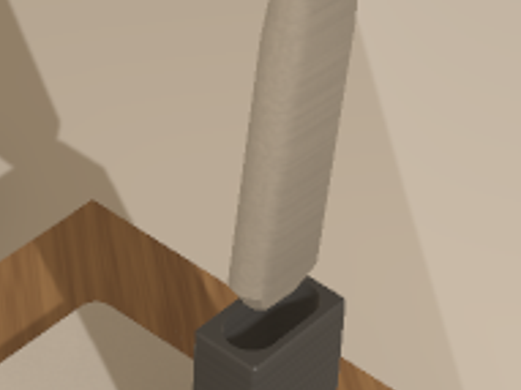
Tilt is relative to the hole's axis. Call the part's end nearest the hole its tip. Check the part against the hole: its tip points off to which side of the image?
Left

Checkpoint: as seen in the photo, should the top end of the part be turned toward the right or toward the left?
left

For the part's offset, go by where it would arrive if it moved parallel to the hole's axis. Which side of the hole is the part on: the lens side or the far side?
the far side

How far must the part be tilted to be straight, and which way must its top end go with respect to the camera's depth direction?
5 degrees, top end toward the camera

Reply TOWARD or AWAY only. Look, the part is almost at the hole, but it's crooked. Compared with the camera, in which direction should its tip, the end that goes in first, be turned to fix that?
AWAY

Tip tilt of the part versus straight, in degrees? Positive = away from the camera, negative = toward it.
-5°
